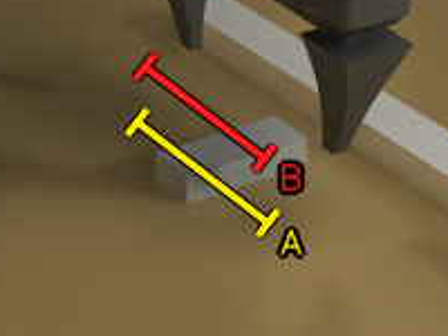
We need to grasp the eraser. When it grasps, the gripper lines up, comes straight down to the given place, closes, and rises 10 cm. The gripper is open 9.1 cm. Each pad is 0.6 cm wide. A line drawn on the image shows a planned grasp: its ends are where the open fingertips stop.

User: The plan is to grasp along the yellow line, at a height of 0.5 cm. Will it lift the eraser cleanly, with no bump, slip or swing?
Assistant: Yes.
